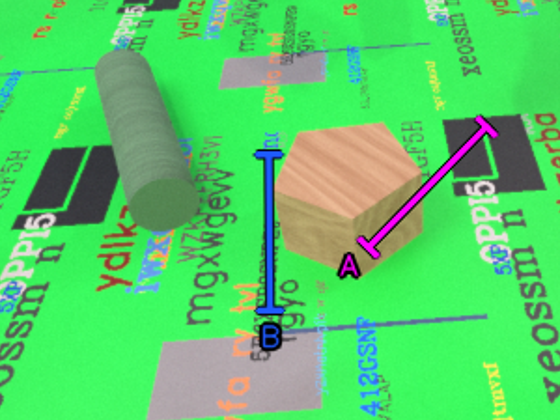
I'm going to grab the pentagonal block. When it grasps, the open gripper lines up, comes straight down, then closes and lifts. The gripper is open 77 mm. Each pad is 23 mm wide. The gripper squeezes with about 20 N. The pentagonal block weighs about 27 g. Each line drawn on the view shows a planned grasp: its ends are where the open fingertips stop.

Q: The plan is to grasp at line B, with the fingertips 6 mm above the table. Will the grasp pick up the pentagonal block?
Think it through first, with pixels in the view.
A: Open fingertips: (268, 154) and (270, 310)
Way in: clear.
The fingers overlap it by 22 mm from their tips.
They meet a corner or a slope.
That's too steep for friction to hold.
Answer: No
